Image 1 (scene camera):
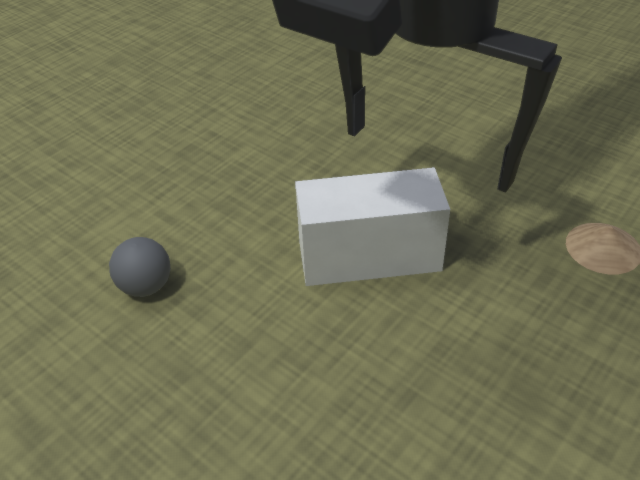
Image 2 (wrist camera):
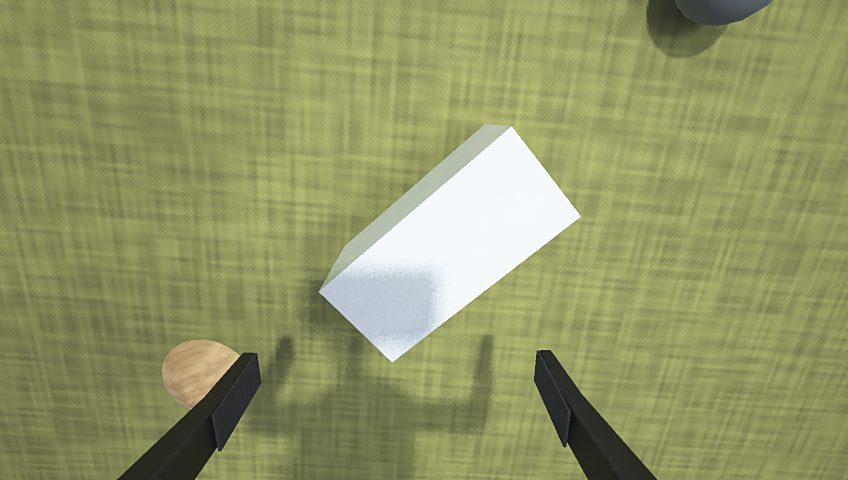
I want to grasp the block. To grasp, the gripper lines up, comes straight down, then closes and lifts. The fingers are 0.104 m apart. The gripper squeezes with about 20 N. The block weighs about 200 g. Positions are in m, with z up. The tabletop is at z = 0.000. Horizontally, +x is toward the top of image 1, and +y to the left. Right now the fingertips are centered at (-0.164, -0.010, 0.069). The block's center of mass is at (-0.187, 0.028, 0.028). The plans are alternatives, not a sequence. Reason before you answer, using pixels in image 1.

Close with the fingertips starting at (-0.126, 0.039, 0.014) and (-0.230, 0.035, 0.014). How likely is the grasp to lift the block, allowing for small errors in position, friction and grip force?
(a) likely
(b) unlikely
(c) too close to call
Open fingertips: (350, 185) and (360, 289)
Their height above the table: 0.014 m
Way in: clear.
The fingers overlap it by 0.043 m from their tips.
Width at the pads: 0.042 m
Once gripped, the pads press on it head-on.
Weight: about 200 g
Center of mass: (369, 227), 0.009 m horizontally from the middle of where it's gripped
The pads can hold that.
Answer: a

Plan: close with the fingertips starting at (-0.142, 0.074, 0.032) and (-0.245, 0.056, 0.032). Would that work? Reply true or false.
Open fingertips: (302, 181) and (328, 288)
Their height above the table: 0.032 m
Way in: clear.
The fingers overlap it by 0.025 m from their tips.
Width at the pads: 0.042 m
Once gripped, the pads press on it head-on.
Weight: about 200 g
Center of mass: (369, 227), 0.038 m horizontally from the middle of where it's gripped
The pads can hold that.
Answer: true
